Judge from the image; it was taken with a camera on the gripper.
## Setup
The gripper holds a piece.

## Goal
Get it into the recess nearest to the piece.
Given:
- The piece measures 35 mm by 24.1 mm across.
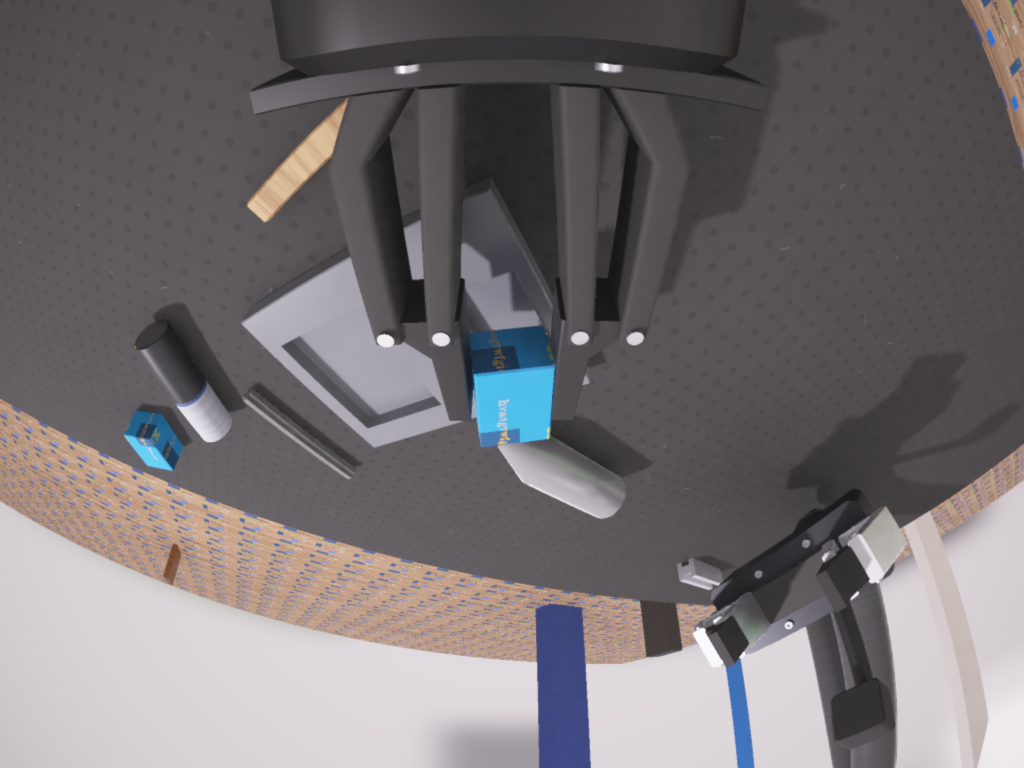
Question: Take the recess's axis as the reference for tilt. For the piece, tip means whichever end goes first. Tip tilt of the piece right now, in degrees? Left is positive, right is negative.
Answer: +9°
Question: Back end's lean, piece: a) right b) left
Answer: a
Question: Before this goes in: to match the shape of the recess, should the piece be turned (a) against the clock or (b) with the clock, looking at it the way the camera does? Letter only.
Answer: a
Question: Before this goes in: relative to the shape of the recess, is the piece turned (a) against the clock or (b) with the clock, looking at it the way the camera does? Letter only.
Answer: b
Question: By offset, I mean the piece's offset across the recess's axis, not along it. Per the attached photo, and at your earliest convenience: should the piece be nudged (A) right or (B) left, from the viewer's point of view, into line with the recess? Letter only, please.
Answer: B
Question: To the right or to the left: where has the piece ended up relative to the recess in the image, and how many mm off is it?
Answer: To the right, 1.7 mm
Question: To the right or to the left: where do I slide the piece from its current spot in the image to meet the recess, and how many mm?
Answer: To the left, 1.7 mm
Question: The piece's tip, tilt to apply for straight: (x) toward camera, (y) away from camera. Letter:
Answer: x
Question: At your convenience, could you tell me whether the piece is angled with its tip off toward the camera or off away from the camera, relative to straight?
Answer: Away
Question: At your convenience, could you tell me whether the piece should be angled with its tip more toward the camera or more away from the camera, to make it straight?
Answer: Toward
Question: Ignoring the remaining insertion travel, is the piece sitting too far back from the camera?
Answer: Yes.
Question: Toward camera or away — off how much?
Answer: 4.0 mm away from the camera.
